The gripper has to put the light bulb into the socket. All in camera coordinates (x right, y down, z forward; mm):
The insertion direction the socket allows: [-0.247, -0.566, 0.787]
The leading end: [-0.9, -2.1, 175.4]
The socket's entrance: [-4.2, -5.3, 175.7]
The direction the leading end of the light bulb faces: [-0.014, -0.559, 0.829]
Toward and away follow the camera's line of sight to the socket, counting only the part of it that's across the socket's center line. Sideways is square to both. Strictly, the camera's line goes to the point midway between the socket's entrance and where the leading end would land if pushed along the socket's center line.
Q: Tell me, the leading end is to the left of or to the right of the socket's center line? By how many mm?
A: 1.7 mm right

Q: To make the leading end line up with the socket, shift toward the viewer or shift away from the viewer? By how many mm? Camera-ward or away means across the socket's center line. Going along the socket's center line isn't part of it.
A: 3.1 mm toward

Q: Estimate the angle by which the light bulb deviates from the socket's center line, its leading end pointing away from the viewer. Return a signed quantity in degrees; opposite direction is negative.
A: 6

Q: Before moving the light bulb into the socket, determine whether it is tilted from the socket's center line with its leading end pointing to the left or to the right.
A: right
